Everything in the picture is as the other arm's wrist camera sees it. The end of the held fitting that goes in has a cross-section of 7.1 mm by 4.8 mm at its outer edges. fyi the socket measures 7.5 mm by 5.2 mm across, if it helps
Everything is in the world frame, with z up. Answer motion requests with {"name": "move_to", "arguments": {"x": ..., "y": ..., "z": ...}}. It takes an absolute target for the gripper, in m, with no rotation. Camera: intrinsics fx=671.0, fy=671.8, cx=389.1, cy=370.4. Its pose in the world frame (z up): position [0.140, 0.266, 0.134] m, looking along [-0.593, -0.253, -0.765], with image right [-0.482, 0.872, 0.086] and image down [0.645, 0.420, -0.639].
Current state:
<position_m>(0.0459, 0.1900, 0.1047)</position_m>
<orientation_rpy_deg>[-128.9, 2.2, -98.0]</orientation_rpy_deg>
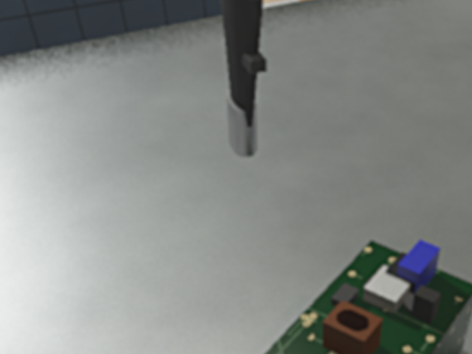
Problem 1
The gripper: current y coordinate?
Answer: 0.1900 m
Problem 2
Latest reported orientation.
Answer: [-128.9, 2.2, -98.0]
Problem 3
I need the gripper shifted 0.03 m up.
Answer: {"name": "move_to", "arguments": {"x": 0.0459, "y": 0.1900, "z": 0.1347}}
